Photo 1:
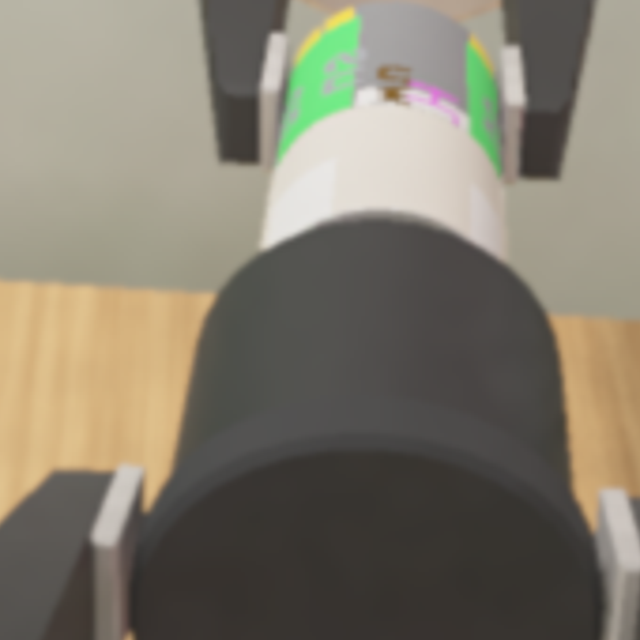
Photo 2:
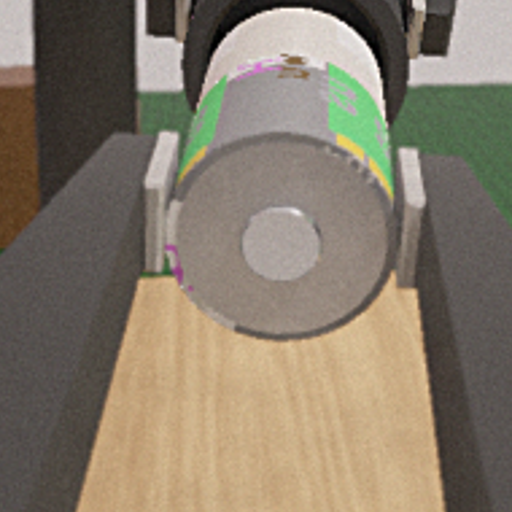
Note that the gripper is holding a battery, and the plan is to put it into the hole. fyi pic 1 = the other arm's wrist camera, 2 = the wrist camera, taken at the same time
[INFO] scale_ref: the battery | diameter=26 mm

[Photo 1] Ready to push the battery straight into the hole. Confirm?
Yes. It's lined up and straight, so push it straight in.
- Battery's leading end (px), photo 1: [380, 322]
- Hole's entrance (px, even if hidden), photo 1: [378, 381]
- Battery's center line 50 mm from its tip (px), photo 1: [392, 100]
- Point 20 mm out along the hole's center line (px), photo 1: [383, 273]
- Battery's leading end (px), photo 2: [293, 92]
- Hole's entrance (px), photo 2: [295, 70]
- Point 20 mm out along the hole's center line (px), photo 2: [291, 115]
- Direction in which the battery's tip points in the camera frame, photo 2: [0.02, -0.36, 0.93]
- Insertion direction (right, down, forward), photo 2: [0.02, -0.37, 0.93]
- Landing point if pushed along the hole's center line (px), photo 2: [295, 70]
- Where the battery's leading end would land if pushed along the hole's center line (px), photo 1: [378, 381]
